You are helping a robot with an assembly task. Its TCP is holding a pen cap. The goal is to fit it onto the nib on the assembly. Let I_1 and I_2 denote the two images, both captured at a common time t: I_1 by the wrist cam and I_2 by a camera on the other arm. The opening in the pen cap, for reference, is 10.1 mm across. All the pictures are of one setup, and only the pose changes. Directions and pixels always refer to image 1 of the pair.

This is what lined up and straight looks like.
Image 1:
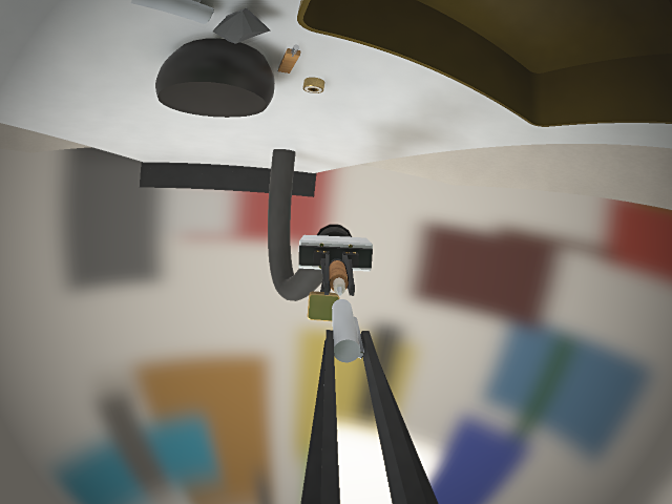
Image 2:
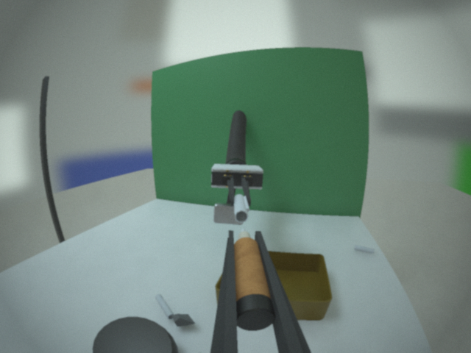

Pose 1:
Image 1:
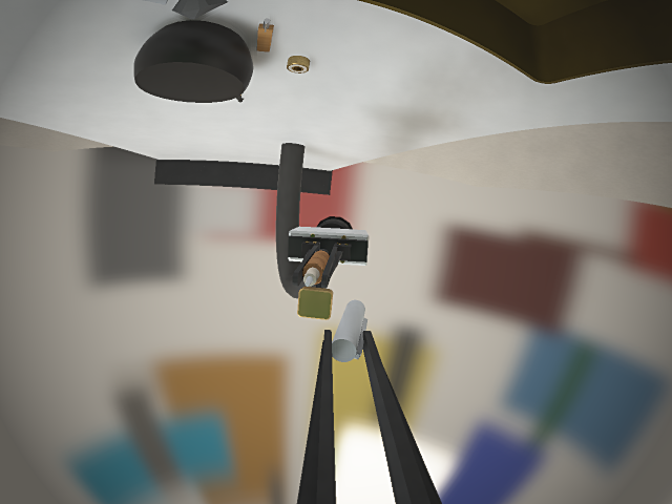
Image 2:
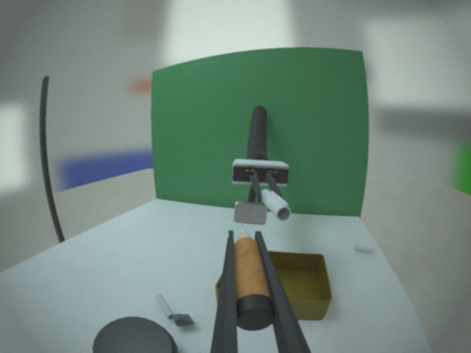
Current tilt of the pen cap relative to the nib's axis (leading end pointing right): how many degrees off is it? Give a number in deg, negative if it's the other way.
+7
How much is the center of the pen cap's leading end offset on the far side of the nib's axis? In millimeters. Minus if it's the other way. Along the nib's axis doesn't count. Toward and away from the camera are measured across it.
+8
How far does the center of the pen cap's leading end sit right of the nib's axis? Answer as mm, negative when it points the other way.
+32
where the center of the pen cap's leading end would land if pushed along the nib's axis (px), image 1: (355, 308)
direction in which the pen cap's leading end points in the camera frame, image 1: [0.18, -0.17, 0.97]

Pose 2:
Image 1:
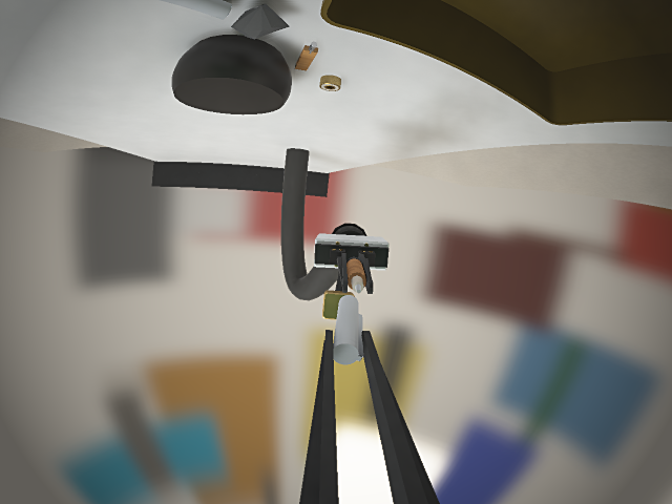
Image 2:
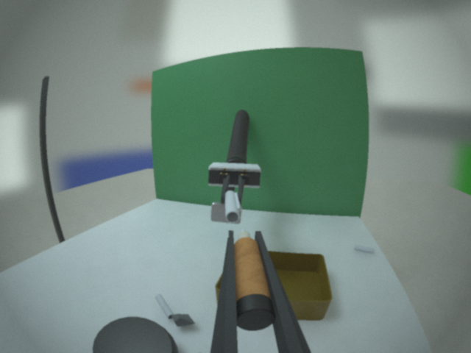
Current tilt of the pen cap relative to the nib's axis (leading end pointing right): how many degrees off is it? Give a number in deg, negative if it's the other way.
+4
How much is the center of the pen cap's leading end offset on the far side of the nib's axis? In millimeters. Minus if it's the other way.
-2
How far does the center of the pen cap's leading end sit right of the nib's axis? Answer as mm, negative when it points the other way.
-8
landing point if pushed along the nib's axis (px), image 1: (347, 290)
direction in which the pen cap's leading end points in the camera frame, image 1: [0.07, -0.27, 0.96]

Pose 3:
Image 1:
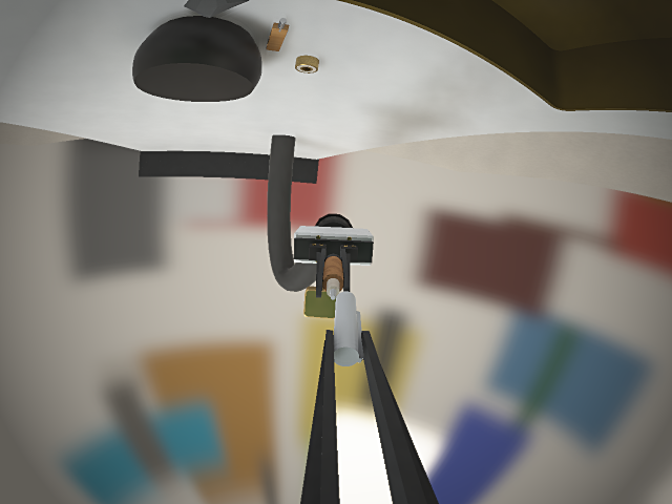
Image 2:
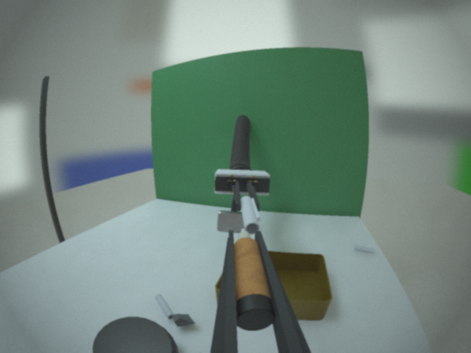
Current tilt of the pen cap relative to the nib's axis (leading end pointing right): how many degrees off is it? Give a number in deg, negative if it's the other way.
+3
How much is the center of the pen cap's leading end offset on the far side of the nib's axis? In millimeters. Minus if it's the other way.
-1
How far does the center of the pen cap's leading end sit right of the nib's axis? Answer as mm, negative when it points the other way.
+8
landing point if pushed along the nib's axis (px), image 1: (345, 296)
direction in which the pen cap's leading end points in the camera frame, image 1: [0.03, -0.35, 0.94]
